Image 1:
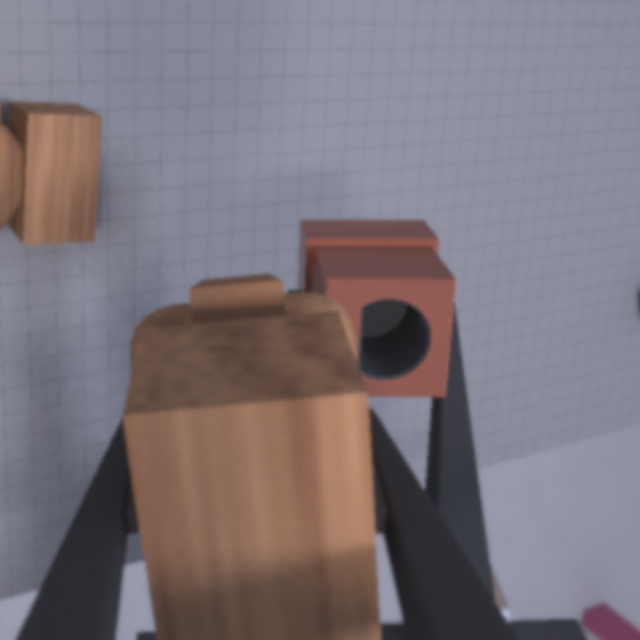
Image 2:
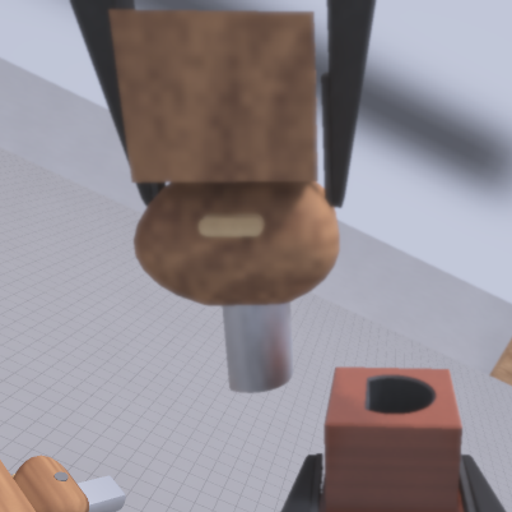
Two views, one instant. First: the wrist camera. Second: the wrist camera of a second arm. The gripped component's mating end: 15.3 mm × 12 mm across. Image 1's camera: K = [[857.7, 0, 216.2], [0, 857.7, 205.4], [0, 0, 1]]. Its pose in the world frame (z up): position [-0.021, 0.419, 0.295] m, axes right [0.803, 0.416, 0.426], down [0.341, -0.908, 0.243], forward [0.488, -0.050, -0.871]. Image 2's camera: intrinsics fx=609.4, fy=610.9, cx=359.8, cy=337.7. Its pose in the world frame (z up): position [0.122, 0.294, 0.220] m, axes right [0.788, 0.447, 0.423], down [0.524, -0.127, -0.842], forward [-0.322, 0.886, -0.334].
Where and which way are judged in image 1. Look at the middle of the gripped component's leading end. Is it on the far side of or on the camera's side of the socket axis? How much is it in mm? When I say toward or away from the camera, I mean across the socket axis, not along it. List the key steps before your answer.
Image 1: tip at (241, 325), socket at (386, 340)
Image 2: tip at (255, 376), socket at (392, 393)
Let g be the gap along the axis, d the offset away from image 1's camera, and s the offset to the right in image 1
s ≈ -25.6 mm
In image 1 it looks -12.7 mm out along the axis: 0.47 g + 0.87 d + 0.14 s = -12.7
In image 2 it looks 2.5 mm out along the axis: 0.89 g - 0.43 d + 0.13 s = 2.5
Solving: g = 1.2 mm, d = -11.1 mm
Answer: Camera's side, 11.1 mm

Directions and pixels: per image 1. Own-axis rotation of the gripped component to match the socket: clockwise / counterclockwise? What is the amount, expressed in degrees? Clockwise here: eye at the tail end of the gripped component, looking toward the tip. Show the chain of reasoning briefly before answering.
Across its tip, its midline runs from (211, 328) to (272, 322)
Matched to the socket, that would run from (211, 325) to (272, 325)
So it's rolled about 6° counterclockwise
Answer: Clockwise, 6°

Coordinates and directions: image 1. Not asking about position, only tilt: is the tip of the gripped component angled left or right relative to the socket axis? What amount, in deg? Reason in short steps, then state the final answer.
Tip at (241, 325)
50 mm back along its center line: (254, 485)
If it were straight, that would be at (254, 485)
The difference has a component of 0.0 px right
At about 7.57 px/mm, that's 0.0 / 7.57 = 0.0 mm
Its tail end leans asin(0.0 / 50) = 0° that way
Answer: 0°
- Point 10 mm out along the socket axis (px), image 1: (397, 364)
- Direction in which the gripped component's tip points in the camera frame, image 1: [-0.01, -0.29, 0.96]
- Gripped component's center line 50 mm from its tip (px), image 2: (237, 112)
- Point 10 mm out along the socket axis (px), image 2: (393, 346)
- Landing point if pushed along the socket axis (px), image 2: (255, 382)
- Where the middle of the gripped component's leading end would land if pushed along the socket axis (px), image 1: (241, 322)
